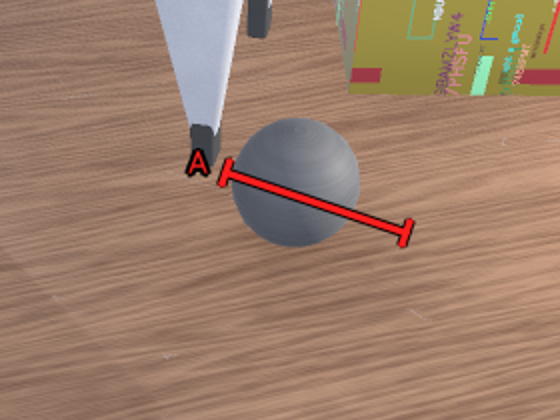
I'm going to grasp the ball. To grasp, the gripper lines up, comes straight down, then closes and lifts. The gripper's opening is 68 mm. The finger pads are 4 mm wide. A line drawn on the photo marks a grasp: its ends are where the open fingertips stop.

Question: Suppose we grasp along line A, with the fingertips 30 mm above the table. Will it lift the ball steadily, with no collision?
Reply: No.
